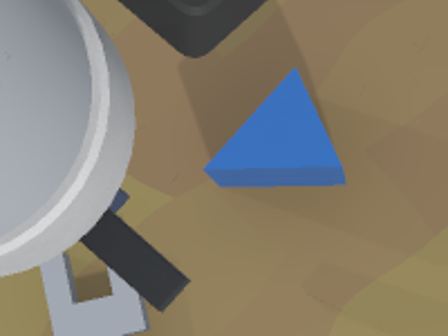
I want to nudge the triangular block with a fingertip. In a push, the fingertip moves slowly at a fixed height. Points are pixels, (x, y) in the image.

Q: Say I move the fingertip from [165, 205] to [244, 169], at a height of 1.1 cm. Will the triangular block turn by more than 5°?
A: No
